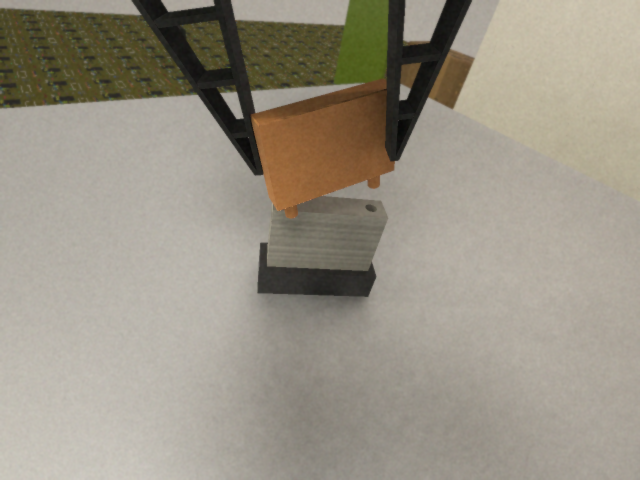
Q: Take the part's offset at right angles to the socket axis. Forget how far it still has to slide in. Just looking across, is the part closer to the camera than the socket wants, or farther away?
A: closer
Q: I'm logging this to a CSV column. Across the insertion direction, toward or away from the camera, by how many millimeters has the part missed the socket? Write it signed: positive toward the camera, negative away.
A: 6.4
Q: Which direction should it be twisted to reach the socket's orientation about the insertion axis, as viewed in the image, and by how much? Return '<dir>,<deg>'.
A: clockwise,19
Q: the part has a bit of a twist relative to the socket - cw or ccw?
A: ccw
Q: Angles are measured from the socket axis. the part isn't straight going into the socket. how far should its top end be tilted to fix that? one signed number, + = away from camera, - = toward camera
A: +4°
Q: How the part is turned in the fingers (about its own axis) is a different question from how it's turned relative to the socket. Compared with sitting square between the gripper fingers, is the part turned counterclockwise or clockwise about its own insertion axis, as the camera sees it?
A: Counterclockwise
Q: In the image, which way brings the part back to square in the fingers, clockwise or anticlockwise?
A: clockwise
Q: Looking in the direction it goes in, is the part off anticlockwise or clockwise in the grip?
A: anticlockwise
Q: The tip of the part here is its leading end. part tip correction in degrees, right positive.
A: -15
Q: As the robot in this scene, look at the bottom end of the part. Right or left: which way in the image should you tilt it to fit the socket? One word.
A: left
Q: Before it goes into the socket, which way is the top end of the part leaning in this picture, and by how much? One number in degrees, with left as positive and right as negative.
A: 15°
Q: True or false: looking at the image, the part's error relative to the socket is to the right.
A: True
